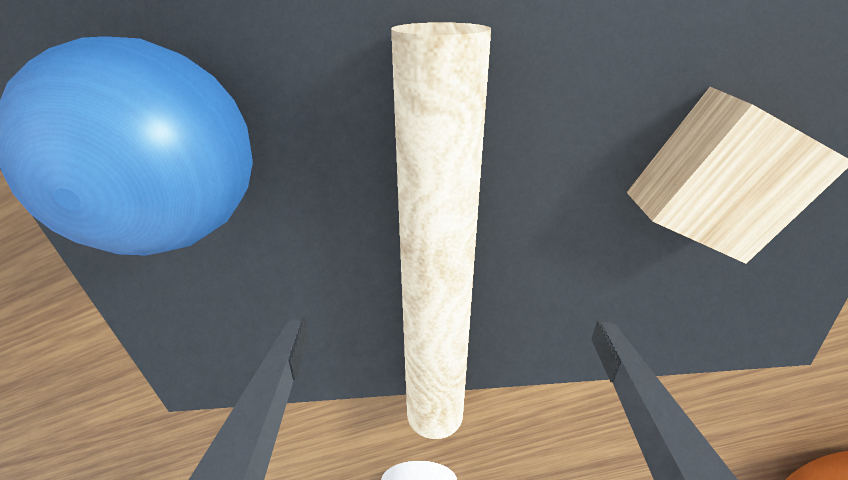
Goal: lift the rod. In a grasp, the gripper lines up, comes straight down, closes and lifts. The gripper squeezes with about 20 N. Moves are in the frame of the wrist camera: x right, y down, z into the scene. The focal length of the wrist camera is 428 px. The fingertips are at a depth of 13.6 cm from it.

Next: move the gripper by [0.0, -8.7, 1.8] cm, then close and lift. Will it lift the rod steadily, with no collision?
Yes
